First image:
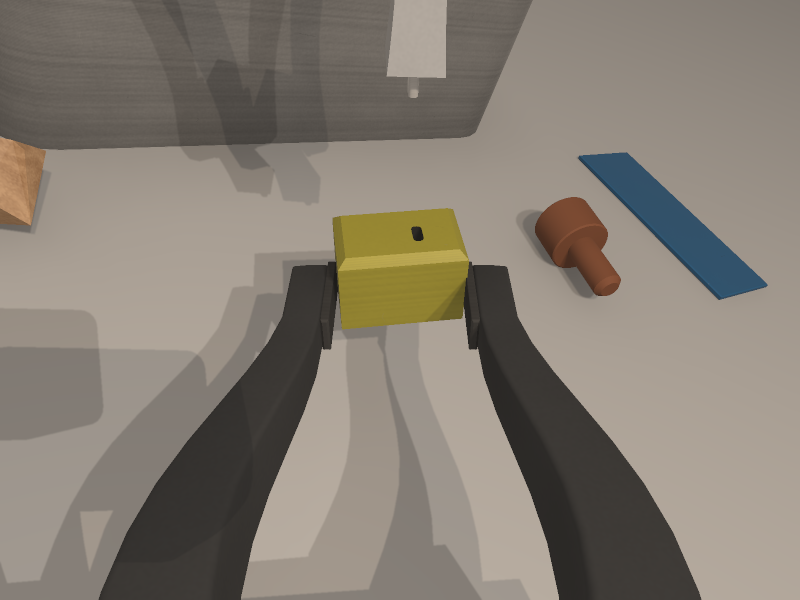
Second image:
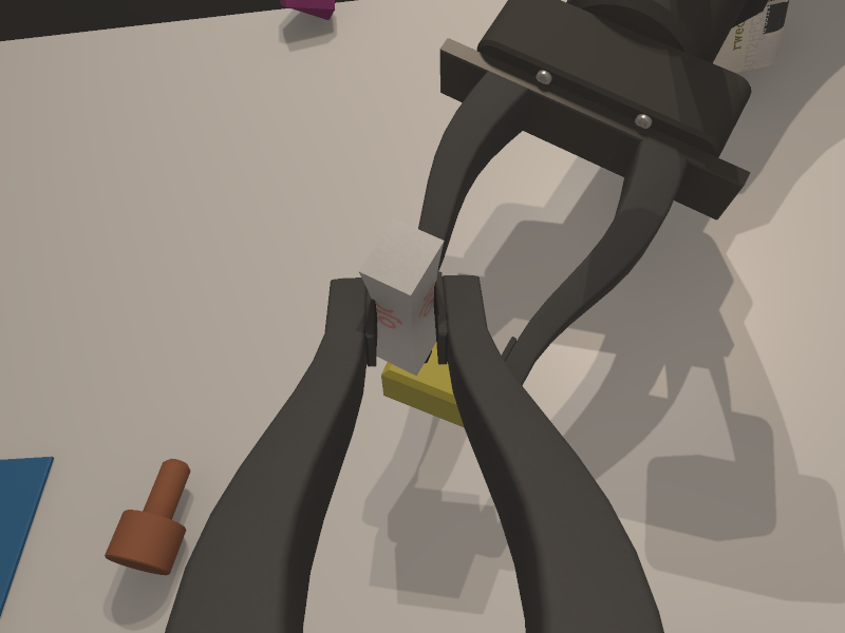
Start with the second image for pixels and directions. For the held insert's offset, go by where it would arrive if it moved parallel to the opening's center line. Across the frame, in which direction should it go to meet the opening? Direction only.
right
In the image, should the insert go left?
No
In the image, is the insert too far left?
Yes
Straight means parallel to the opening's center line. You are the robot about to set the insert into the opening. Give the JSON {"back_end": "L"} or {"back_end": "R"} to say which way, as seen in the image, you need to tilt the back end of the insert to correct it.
{"back_end": "R"}
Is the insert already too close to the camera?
Yes
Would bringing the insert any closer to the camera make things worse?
Yes
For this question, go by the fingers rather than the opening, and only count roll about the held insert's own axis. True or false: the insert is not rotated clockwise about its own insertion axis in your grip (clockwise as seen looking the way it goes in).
False
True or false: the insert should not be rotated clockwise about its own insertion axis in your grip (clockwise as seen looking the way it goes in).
True
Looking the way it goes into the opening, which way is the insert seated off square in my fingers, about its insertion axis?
Clockwise
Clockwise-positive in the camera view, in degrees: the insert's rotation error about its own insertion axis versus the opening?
6°
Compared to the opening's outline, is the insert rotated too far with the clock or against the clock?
with
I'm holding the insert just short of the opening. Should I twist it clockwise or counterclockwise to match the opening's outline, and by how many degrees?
Counterclockwise, 6 degrees.
